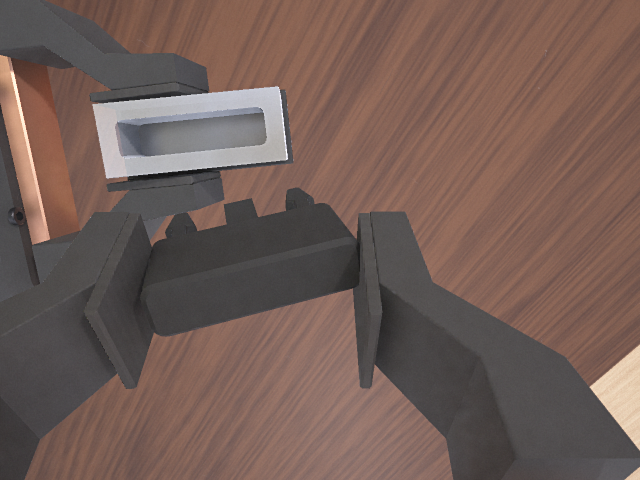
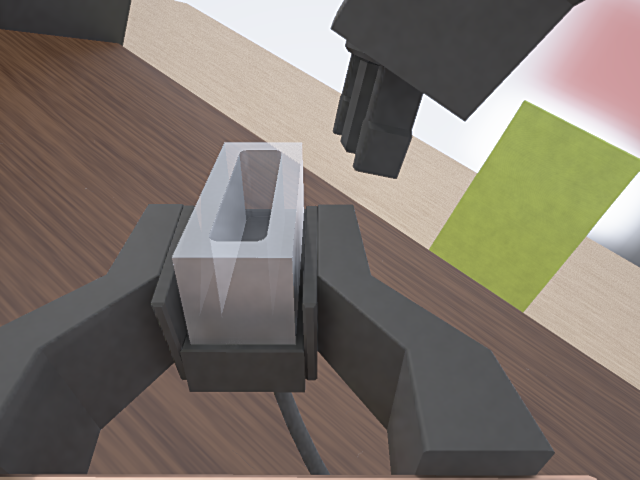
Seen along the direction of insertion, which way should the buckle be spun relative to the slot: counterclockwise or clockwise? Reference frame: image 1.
It should be spun clockwise.
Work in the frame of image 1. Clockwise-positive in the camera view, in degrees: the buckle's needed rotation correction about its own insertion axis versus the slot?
5°
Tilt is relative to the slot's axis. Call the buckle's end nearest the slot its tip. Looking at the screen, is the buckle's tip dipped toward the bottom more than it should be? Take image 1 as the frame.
No
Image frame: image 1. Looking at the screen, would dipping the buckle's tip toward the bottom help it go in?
Yes
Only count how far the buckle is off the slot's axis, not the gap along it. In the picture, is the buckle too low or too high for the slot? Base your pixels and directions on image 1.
It's too low in the picture.
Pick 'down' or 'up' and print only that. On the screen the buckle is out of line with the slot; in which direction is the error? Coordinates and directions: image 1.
down
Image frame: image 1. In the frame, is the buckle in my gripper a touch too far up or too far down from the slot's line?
down
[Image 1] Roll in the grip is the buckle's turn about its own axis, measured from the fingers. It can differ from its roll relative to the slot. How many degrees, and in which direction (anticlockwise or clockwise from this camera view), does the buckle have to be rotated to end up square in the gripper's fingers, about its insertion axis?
9°, clockwise
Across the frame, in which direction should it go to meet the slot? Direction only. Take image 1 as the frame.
left
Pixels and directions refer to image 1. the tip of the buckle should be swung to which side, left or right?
right
